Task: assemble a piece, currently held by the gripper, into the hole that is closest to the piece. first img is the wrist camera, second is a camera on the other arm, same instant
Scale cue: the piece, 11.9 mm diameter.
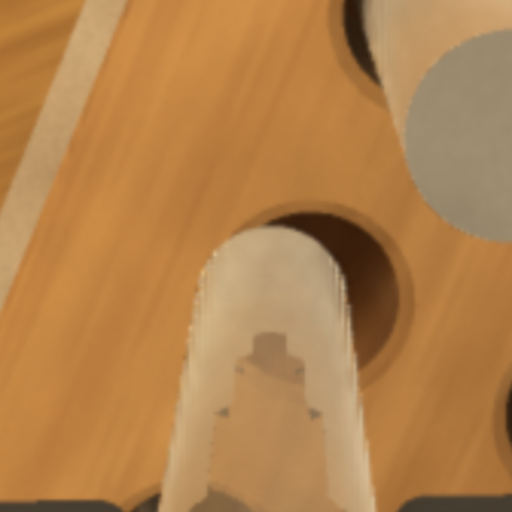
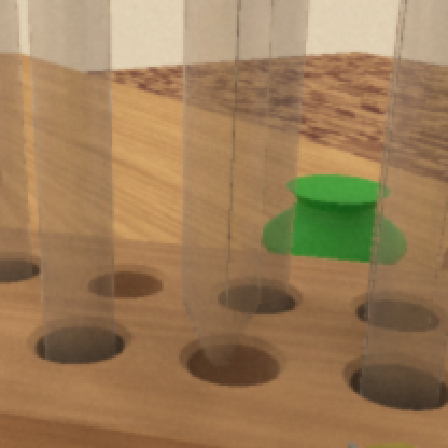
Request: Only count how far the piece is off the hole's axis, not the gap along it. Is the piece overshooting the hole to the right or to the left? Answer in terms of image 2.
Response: left

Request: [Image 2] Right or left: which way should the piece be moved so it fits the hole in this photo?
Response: right

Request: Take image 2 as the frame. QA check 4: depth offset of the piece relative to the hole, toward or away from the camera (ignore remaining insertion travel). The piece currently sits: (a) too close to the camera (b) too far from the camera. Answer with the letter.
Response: a

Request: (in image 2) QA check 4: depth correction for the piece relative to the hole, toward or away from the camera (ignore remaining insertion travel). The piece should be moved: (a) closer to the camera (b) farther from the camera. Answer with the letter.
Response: b
